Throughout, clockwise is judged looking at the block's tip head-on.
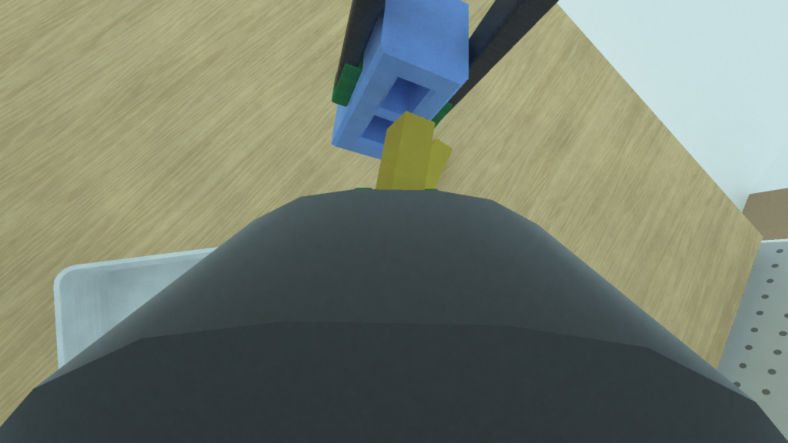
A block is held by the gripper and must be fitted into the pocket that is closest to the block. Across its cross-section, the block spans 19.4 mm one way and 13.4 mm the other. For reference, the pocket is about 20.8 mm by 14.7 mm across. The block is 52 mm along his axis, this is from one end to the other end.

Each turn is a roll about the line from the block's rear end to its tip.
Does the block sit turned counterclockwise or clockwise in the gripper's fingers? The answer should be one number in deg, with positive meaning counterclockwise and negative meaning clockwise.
24.2
